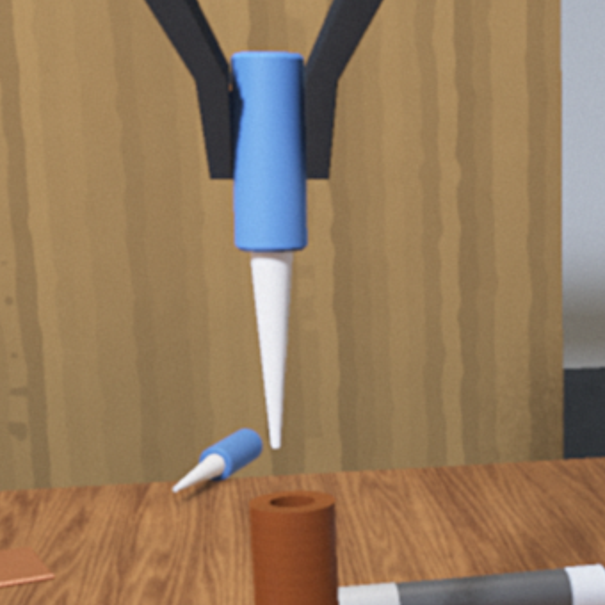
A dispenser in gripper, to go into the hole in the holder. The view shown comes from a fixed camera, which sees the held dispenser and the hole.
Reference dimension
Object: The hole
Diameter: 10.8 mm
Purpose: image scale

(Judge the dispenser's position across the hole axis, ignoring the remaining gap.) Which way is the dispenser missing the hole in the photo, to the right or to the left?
It's missing it to the left.
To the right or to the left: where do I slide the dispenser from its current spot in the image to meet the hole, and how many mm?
To the right, 3.1 mm
